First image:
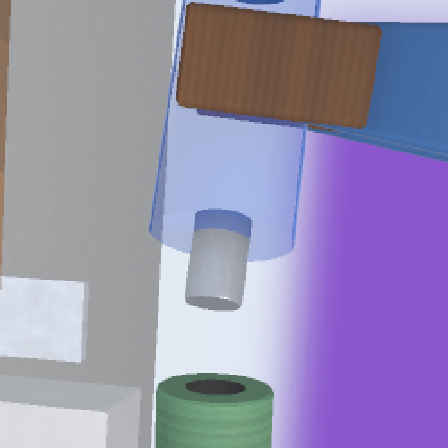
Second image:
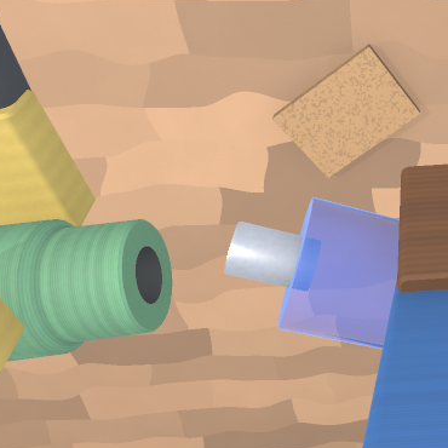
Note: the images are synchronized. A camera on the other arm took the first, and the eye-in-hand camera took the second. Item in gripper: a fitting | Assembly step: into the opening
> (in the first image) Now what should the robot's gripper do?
Tilt the fitting's tail end 4.9° to the left and 24.1° toward the viewer, pivoting on its tip. Move the fitting 0.9 mm to the right and 2.9 mm away from the viewer. Then guide it straight in.

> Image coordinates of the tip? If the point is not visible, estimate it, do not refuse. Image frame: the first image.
[212, 303]

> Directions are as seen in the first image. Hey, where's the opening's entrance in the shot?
[215, 387]

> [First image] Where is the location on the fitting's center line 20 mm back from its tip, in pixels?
[229, 174]

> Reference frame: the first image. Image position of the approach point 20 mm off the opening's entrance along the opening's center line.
[220, 254]

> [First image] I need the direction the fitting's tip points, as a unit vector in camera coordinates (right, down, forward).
[-0.13, 0.97, -0.23]

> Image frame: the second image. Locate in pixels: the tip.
[231, 247]

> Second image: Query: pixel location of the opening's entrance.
[149, 274]

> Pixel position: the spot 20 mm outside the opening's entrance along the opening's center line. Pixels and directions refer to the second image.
[279, 258]

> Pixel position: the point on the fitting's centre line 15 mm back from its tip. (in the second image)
[326, 268]

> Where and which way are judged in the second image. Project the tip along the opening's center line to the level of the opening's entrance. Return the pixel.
[143, 257]

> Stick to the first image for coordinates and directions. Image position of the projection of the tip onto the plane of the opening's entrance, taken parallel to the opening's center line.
[209, 392]

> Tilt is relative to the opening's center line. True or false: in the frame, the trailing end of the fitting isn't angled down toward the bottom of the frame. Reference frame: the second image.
False

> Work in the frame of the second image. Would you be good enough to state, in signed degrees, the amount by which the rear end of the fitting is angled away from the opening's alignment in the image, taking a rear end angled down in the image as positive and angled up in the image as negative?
+20.8°
